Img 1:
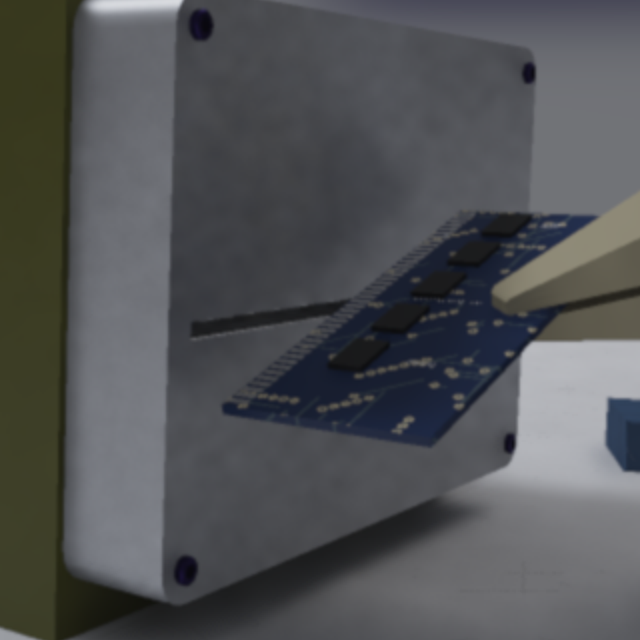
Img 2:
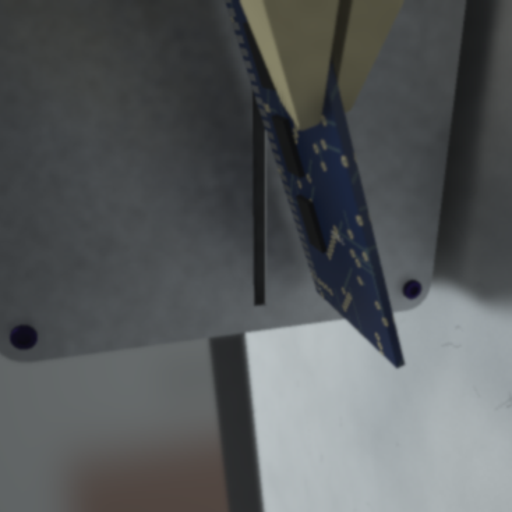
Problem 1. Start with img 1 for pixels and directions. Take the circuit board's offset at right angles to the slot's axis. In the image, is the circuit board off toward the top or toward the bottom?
Top
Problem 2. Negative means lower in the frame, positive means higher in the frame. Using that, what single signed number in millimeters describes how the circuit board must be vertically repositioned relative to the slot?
-2 mm
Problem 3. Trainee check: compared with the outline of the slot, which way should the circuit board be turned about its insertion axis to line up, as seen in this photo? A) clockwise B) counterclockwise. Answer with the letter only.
A
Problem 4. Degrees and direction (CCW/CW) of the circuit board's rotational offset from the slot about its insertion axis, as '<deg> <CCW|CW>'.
19 CCW
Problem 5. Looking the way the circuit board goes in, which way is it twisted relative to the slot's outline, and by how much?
Counterclockwise, 19°
